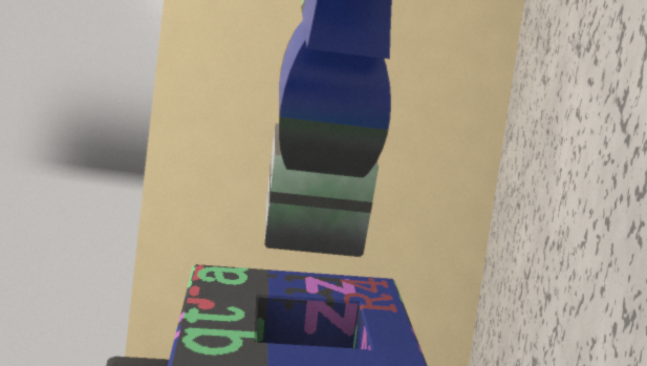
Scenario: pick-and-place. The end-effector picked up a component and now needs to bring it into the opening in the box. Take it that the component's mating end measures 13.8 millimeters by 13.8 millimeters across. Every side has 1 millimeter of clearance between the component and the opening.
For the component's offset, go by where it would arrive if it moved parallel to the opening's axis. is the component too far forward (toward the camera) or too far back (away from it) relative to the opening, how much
too far back, 4 mm
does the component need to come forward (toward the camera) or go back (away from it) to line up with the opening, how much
forward, 4 mm
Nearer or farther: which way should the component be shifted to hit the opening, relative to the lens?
Nearer
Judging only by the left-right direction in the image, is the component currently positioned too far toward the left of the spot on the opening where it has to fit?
Yes
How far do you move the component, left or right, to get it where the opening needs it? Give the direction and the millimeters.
1 mm right
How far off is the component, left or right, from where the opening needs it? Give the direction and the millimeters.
1 mm left
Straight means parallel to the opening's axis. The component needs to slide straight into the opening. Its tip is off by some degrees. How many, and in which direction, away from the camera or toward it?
6 degrees, away from the camera.
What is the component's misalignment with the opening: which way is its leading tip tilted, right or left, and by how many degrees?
Left, 2 degrees
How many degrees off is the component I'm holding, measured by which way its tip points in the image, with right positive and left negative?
-2°
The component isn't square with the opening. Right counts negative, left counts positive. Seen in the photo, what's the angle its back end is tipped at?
-2°
